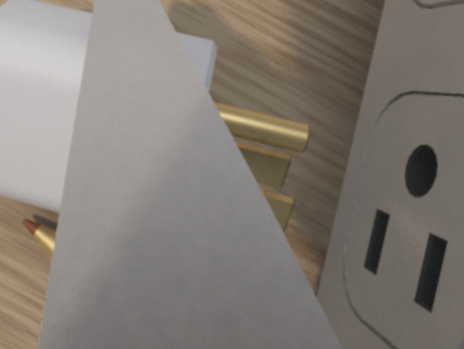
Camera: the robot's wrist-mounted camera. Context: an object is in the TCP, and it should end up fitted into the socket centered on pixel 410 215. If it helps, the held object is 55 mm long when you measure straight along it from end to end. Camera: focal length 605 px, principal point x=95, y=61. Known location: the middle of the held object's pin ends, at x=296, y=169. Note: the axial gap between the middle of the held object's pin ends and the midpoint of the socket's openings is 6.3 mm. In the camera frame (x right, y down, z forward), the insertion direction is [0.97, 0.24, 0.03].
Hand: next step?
Tilt the object's rear end 11 degrees toward the viewer, pivoting on its tip. Turn it 28 degrees anticlockwise, as seen from its rear end. Shift the object 2.7 mm toward the bottom of the picture and 23.4 mm toward the viewer. Then slide it straight in.
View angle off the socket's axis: 59 degrees
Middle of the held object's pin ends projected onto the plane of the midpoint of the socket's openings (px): x=333, y=177
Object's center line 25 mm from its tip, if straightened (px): x=151, y=133
